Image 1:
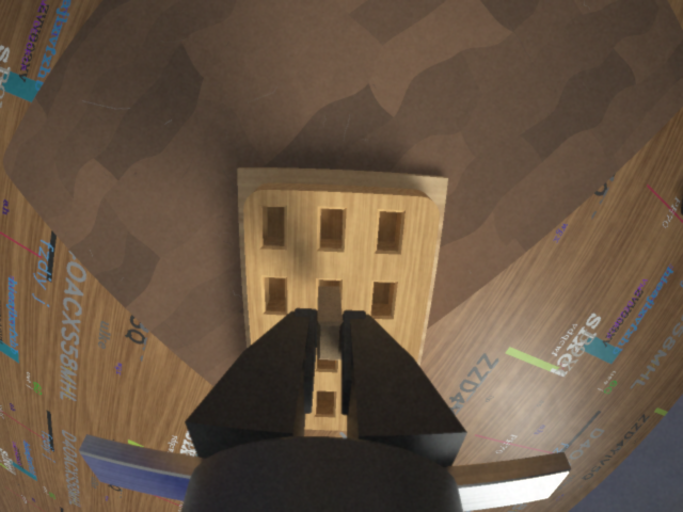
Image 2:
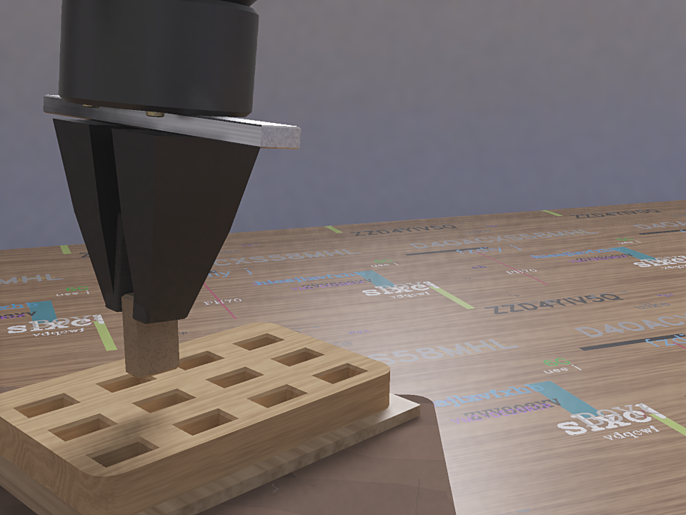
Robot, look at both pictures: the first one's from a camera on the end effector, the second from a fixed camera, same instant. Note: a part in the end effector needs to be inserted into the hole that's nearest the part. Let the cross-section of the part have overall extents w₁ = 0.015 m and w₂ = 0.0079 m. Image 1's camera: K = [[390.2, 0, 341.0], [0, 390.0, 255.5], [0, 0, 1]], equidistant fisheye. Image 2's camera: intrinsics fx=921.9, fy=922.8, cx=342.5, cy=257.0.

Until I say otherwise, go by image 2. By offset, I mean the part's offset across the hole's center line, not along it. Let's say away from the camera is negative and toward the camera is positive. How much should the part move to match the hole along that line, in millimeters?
-2 mm
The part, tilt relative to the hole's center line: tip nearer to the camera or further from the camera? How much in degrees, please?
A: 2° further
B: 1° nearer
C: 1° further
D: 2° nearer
D
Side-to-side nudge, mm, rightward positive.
3 mm
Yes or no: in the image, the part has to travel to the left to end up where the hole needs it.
No
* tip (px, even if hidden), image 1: [328, 302]
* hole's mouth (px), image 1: [328, 298]
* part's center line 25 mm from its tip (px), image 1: [329, 340]
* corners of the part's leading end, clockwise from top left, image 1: [320, 287], [336, 287], [335, 317], [319, 317]
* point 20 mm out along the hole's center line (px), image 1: [327, 324]
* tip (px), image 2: [153, 371]
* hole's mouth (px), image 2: [164, 400]
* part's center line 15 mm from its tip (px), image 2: [150, 326]
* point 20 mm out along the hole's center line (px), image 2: [162, 341]
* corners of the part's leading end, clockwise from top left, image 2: [130, 374], [164, 365], [175, 369], [140, 379]
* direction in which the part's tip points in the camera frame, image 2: [0.00, 0.98, 0.21]
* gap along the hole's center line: 11 mm
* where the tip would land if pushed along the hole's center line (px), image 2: [154, 403]
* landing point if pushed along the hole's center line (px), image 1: [328, 290]
